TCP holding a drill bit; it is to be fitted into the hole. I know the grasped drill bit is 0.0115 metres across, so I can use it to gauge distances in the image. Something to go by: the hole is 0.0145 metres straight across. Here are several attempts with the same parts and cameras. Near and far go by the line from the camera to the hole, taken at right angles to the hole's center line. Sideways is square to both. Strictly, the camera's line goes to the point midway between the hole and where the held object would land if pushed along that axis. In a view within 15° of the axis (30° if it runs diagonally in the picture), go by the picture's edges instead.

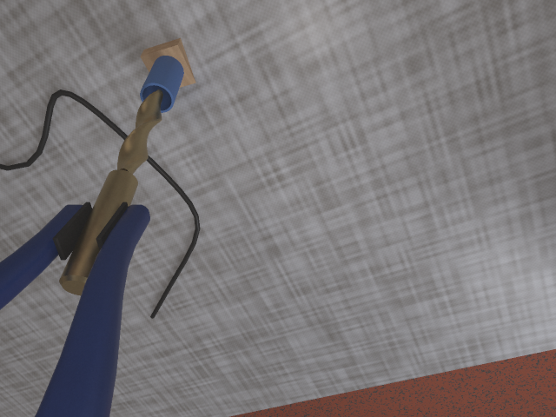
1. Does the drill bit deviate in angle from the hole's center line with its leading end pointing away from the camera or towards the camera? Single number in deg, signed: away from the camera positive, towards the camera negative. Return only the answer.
0
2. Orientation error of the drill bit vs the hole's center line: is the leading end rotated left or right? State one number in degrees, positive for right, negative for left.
0
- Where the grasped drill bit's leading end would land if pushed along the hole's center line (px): [157, 98]
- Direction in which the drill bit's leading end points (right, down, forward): [0.00, -0.74, 0.67]

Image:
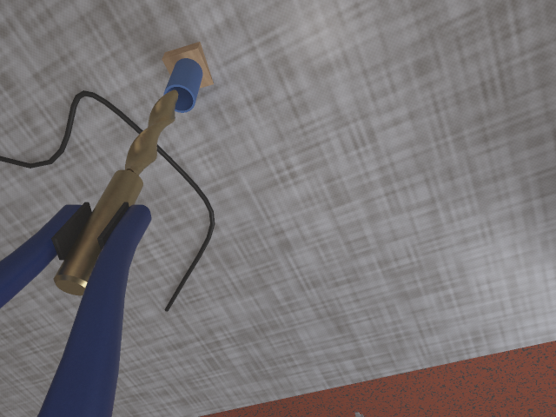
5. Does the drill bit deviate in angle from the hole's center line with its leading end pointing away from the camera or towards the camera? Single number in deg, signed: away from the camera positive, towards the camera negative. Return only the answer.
-2
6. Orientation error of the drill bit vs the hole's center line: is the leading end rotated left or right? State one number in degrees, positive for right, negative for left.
5
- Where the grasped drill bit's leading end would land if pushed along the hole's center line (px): [175, 89]
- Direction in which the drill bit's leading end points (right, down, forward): [0.09, -0.74, 0.67]

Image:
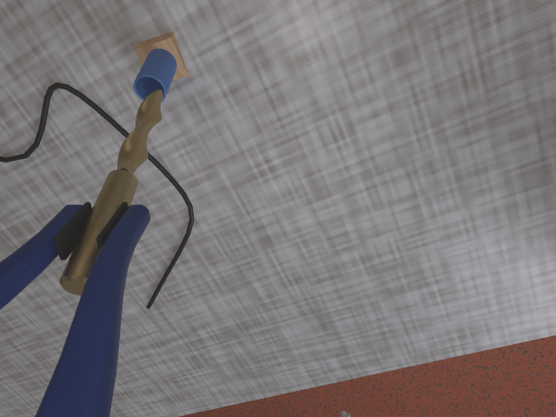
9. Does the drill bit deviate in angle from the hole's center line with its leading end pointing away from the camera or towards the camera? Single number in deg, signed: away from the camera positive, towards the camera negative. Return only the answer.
0
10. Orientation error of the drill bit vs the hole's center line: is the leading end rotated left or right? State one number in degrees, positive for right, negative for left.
0
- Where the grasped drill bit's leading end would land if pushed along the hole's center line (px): [160, 89]
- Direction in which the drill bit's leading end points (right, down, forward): [0.00, -0.74, 0.67]

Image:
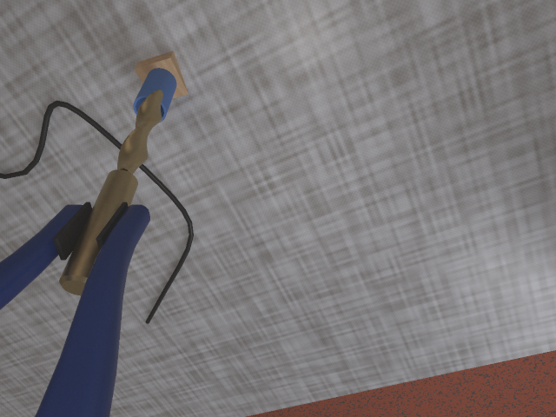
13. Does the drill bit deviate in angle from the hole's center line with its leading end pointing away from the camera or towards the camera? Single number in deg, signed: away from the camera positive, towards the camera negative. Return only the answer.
-1
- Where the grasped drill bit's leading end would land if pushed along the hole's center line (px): [157, 97]
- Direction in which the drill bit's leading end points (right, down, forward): [0.00, -0.74, 0.67]

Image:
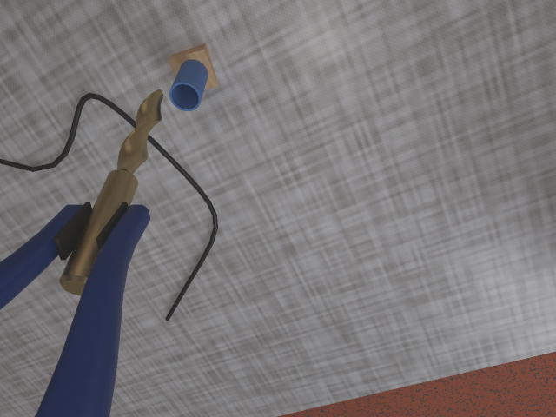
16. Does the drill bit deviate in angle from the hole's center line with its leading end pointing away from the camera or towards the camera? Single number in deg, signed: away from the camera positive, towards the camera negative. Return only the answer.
-3
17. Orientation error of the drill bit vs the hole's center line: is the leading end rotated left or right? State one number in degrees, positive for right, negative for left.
-2
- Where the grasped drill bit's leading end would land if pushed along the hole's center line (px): [161, 88]
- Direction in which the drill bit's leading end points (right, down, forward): [0.00, -0.74, 0.67]

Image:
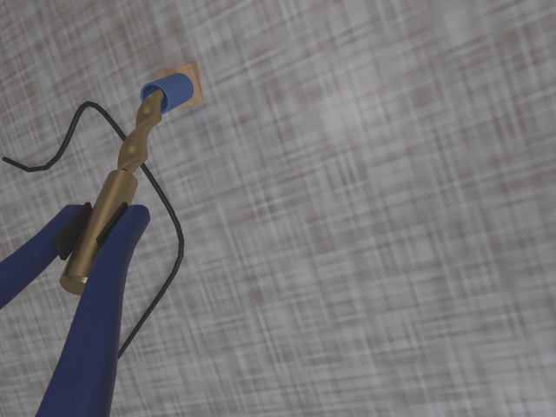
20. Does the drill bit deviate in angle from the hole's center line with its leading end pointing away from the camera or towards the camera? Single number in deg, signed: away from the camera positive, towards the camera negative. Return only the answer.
5
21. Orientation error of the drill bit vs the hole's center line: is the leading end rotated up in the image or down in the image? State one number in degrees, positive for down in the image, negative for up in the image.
-21
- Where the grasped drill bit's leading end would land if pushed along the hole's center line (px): [162, 96]
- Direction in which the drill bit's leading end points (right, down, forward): [0.00, -0.74, 0.67]

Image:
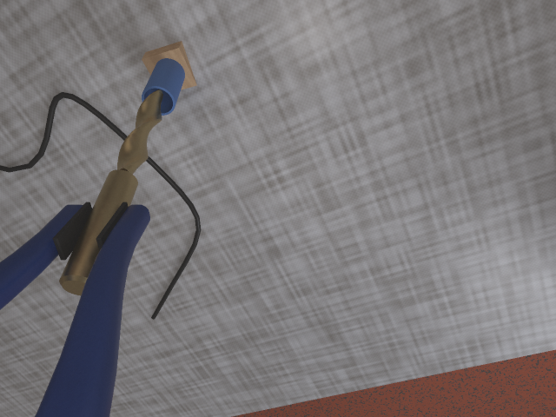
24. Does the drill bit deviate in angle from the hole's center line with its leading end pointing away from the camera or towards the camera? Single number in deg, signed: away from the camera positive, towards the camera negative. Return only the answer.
0
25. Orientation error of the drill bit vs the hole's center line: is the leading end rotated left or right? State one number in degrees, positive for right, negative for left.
0
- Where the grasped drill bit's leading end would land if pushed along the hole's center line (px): [157, 98]
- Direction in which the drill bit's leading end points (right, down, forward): [0.00, -0.74, 0.67]
